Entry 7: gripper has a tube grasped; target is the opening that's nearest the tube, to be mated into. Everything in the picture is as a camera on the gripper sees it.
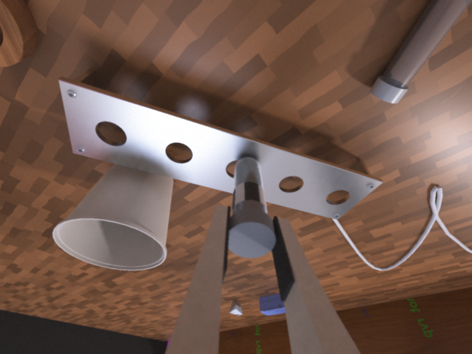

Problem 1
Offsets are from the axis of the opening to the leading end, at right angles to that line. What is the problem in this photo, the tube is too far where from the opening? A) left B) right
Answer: B

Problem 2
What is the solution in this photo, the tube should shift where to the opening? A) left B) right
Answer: A

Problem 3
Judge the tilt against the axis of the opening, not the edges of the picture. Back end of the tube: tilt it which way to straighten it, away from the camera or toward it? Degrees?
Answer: Away from the camera, 15°

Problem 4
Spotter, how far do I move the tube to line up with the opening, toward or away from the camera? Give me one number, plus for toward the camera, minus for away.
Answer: -4.9 mm

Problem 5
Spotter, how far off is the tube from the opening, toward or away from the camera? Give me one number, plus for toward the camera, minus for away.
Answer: +4.9 mm

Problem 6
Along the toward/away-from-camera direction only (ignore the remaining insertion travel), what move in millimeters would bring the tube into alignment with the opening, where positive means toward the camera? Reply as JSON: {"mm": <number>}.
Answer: {"mm": -4.9}
